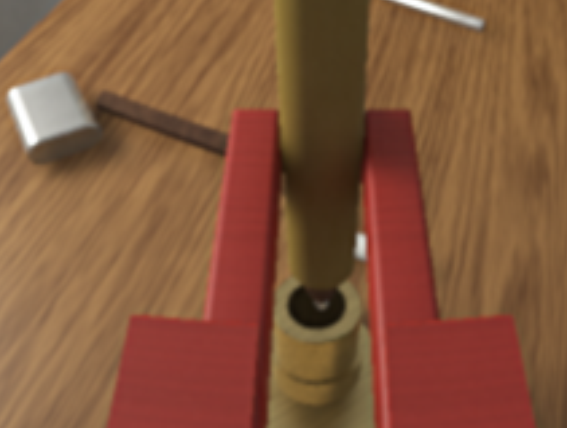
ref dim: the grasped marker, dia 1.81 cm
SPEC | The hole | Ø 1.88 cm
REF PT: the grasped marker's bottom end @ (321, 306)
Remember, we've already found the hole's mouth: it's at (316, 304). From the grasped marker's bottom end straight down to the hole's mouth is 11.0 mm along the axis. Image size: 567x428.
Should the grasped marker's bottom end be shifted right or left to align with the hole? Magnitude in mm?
2 mm left
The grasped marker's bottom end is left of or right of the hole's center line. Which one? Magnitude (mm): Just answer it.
2 mm right
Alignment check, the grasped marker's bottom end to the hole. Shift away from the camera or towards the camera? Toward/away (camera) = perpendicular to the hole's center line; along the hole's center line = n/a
away
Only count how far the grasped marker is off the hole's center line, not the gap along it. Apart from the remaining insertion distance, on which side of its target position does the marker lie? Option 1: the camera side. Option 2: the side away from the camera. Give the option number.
1
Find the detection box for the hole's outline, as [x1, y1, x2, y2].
[286, 280, 346, 329]
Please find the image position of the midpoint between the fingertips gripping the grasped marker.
(322, 133)
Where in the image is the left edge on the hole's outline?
(286, 304)
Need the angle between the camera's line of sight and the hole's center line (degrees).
30
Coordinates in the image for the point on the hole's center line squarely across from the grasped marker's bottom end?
(316, 287)
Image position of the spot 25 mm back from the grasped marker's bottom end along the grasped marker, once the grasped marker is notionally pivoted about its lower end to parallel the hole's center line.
(321, 262)
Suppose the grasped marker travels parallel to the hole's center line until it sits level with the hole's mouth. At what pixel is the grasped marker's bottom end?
(321, 323)
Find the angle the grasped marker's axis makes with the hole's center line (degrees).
0
